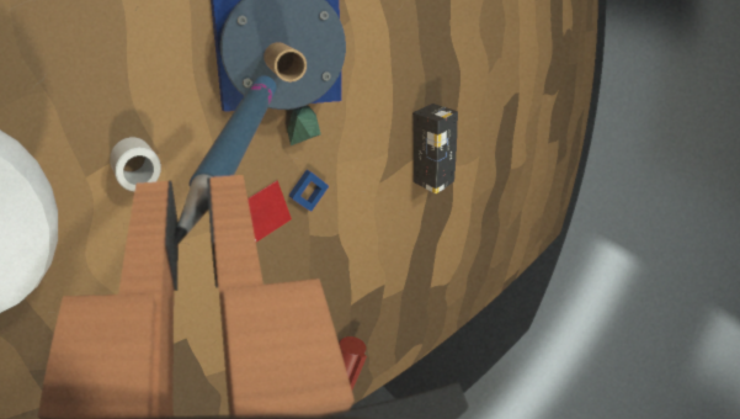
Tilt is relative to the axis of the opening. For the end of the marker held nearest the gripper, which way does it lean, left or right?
left
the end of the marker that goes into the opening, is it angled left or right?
right
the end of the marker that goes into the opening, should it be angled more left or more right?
left
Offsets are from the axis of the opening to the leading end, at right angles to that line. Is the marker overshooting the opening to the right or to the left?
left
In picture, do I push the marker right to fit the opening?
Yes
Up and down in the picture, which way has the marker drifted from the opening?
Down
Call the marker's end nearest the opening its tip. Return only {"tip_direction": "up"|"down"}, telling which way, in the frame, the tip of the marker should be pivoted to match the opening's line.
{"tip_direction": "down"}
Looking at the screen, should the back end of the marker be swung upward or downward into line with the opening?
upward
